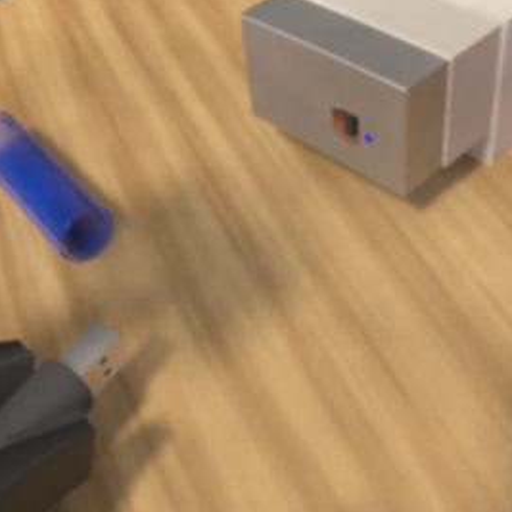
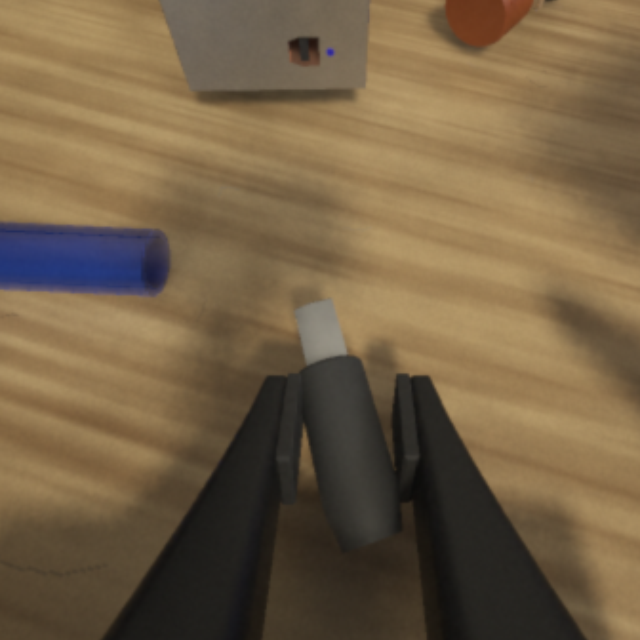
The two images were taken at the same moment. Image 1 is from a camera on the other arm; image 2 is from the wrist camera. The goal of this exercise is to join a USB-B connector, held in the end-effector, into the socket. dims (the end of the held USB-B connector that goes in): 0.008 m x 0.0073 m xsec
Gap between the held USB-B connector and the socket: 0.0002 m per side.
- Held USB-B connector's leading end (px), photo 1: (110, 338)
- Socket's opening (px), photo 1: (345, 125)
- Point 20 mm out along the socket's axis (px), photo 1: (282, 171)
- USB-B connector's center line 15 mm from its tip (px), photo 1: (60, 393)
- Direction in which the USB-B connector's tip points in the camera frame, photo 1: [0.52, -0.68, 0.52]
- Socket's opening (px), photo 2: (304, 51)
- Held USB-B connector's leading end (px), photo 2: (313, 310)
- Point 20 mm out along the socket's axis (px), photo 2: (305, 105)
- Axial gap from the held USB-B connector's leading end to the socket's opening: 68.7 mm
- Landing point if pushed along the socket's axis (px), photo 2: (306, 80)
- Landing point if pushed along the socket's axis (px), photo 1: (346, 156)
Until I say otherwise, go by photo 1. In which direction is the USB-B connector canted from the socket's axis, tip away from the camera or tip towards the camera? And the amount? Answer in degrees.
7.9° away
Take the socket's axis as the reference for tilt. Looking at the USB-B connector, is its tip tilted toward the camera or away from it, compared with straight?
away
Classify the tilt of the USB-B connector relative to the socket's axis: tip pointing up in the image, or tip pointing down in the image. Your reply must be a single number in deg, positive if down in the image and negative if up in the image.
-8.1
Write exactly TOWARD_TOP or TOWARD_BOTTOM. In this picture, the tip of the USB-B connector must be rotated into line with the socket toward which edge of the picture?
TOWARD_BOTTOM
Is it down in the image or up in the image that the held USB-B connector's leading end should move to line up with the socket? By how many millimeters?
5.6 mm up
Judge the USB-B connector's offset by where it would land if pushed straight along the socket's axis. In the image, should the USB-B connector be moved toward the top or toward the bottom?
Top
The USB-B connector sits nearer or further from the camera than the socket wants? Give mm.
Further, 6.8 mm.
